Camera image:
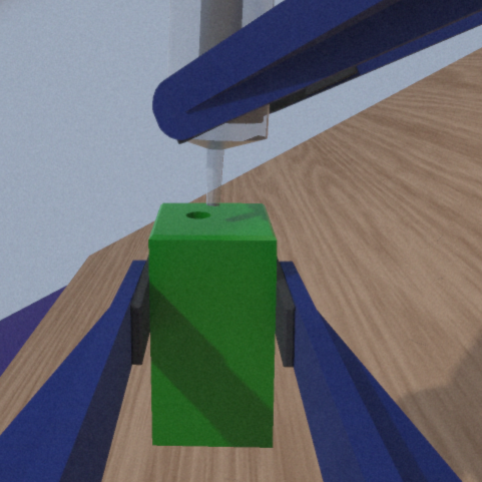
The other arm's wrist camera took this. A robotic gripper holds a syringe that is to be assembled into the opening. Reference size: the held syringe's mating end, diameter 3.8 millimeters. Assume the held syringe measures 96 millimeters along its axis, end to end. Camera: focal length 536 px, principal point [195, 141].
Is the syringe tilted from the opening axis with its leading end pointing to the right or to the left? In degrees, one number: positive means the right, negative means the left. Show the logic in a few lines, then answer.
Leading end at [213, 204]
30 mm back along its center line: [218, 72]
If it were straight, that would be at [213, 72]
The difference has a component of 5.7 px to the right
At about 4.54 px/mm, that's 5.7 / 4.54 = 1.3 mm
Its rear end leans asin(1.3 / 30) = 2° that way, so its leading end points to the left
So: -2

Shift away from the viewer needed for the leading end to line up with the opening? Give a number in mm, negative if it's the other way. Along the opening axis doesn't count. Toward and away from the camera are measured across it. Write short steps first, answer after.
Leading end at [213, 204], opening at [198, 215]
Gap along the axis ≈ 4.6 mm
Pushed straight in, it lands at [213, 224]
Its miss has a component of 8.8 px toward the viewer
Scale that way ≈ 1.28 px/mm
Offset = 8.8 / 1.28 = 6.9 mm
So: 6.9

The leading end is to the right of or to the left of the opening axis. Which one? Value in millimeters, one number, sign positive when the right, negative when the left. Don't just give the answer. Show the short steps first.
Leading end at [213, 204], opening at [198, 215]
Gap along the axis ≈ 4.6 mm
Pushed straight in, it lands at [213, 224]
Its miss has a component of 14.7 px to the right
Scale that way ≈ 4.25 px/mm
Offset = 14.7 / 4.25 = 3.5 mm
So: 3.5

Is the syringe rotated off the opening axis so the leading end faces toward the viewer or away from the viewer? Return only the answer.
Toward
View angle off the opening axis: 73°
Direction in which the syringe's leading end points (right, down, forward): [-0.04, 0.99, 0.10]
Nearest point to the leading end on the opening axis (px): [198, 196]
